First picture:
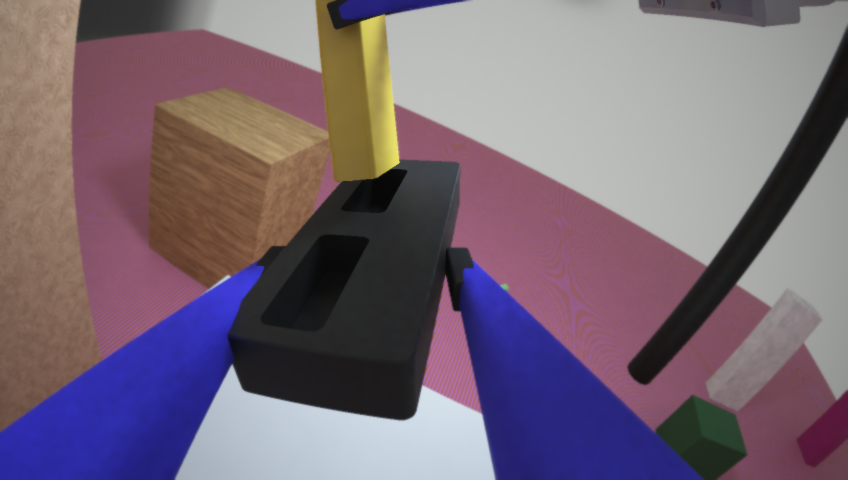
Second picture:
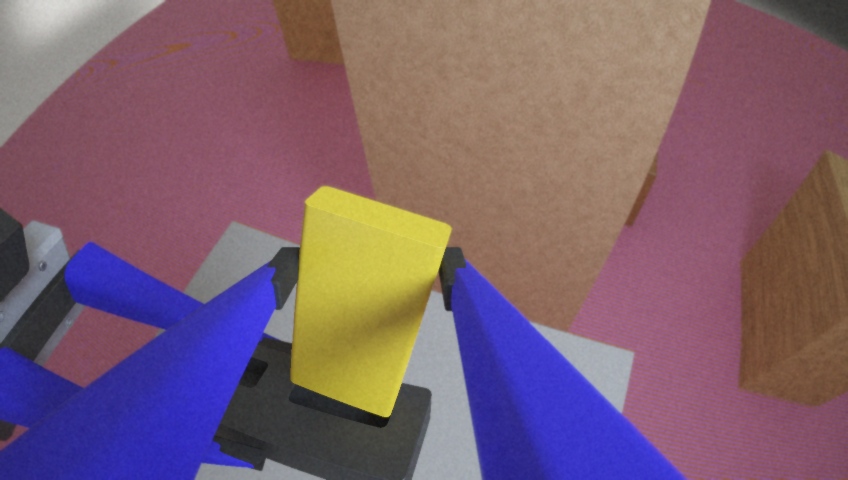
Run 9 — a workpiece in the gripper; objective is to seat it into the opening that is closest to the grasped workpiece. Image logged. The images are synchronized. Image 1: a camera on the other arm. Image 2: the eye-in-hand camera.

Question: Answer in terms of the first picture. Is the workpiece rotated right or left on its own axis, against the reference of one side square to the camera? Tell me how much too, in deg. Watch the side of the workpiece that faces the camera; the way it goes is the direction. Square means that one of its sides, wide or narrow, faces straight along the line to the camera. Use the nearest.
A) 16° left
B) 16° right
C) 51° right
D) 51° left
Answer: A
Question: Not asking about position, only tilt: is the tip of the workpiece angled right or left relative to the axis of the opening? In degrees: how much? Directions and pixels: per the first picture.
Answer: right, 3°
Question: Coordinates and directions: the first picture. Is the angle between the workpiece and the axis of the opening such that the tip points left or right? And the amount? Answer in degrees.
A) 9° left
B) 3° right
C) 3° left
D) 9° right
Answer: B
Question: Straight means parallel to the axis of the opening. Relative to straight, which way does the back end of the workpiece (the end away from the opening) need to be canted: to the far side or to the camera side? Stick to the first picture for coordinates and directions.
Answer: Camera side
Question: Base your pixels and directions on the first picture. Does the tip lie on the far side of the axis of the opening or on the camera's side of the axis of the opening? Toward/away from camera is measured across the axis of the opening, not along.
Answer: far side
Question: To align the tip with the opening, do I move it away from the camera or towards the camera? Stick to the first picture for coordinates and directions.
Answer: towards
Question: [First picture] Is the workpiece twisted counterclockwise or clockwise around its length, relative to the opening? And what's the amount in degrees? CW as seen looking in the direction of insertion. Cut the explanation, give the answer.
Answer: counterclockwise, 2°
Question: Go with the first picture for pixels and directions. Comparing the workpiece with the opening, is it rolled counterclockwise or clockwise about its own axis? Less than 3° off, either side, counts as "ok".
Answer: ok
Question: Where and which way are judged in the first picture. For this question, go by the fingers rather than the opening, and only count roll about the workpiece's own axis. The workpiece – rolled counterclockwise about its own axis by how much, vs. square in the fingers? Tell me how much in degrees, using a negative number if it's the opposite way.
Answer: -14
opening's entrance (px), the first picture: (377, 187)
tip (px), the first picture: (370, 171)
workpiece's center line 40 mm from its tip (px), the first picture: (357, 45)
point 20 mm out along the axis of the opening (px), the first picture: (374, 126)
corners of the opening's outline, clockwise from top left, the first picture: (372, 168), (408, 169), (384, 213), (338, 210)
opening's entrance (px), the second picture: (341, 400)
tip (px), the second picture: (344, 387)
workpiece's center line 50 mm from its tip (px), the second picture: (367, 270)
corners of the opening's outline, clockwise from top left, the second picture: (302, 372), (397, 397), (385, 429), (286, 400)
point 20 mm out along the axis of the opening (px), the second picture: (333, 364)
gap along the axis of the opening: 5.2 mm
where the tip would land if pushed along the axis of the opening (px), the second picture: (345, 395)
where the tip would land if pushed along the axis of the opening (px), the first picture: (371, 186)
